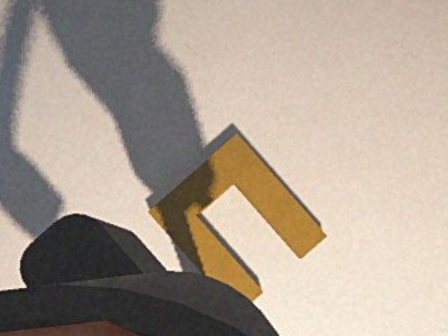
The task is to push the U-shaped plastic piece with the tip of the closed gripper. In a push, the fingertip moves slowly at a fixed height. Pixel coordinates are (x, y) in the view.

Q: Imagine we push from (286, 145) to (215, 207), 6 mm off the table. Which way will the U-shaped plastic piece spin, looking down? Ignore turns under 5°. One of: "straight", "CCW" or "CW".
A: CCW
